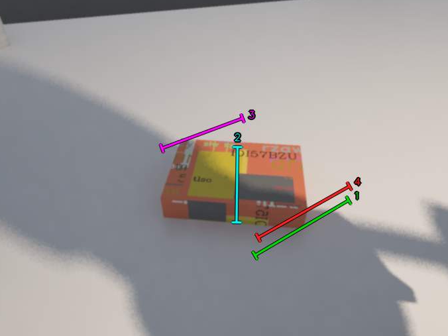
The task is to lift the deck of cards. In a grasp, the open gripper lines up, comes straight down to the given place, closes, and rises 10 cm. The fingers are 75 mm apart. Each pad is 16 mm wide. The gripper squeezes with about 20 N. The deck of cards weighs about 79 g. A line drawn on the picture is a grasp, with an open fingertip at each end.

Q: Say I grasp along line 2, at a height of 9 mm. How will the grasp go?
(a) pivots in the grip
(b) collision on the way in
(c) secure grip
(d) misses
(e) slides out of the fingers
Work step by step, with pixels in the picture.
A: Open fingertips: (236, 222) and (237, 147)
Way in: clear.
The fingers overlap it by 9 mm from their tips.
Width at the pads: 63 mm
Once gripped, the pads press on it head-on.
Weight: about 79 g
Center of mass: (236, 179), 1 mm horizontally from the middle of where it's gripped
The pads can hold that.
Answer: c
